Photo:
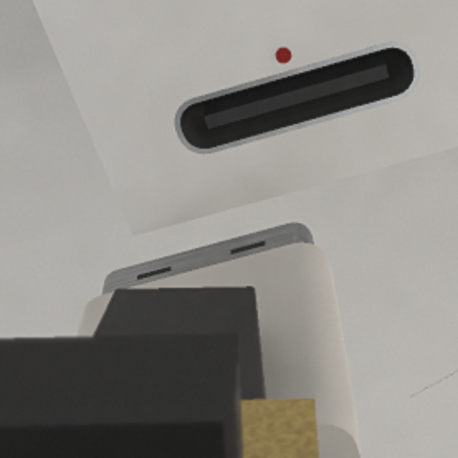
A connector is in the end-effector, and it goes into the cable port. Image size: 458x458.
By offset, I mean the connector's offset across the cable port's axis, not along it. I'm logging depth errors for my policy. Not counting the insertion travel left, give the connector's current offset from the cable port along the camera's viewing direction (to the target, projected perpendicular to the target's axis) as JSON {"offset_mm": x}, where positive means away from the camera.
{"offset_mm": 23.5}
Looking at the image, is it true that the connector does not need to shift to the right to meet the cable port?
No
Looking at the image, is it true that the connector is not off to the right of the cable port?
Yes
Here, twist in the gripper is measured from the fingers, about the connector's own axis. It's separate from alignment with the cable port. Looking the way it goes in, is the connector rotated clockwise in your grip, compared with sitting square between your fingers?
No
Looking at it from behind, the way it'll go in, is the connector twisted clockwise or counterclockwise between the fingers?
counterclockwise
